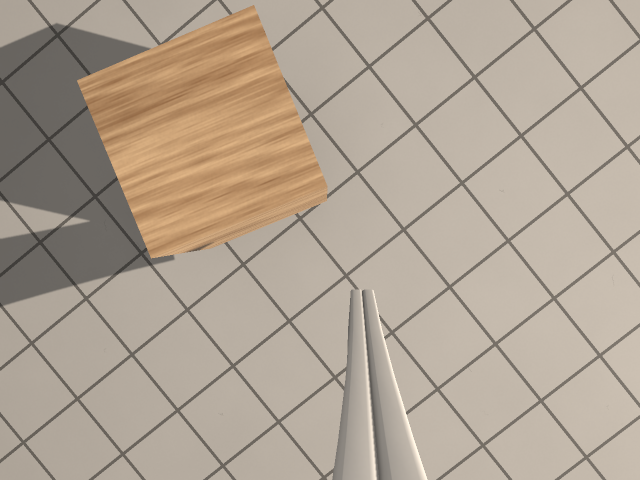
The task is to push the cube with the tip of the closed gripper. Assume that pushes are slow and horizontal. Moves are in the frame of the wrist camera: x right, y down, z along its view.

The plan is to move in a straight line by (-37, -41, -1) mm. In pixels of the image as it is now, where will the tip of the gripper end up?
(232, 165)

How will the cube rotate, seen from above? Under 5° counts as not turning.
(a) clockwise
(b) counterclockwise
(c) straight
c

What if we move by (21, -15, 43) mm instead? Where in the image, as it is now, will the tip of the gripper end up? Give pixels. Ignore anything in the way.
(400, 251)

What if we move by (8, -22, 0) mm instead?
(388, 230)

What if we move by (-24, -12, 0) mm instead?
(277, 264)
